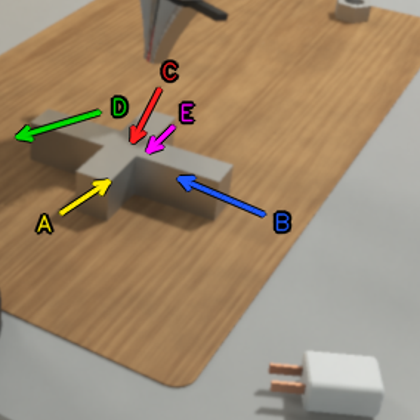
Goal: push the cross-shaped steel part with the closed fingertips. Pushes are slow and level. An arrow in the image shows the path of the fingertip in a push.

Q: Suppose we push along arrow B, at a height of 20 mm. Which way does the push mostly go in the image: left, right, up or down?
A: left

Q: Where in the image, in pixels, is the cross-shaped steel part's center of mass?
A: (127, 162)

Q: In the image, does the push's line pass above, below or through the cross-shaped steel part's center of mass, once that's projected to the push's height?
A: Through it

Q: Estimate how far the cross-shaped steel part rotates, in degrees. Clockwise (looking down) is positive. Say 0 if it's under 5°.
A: 0
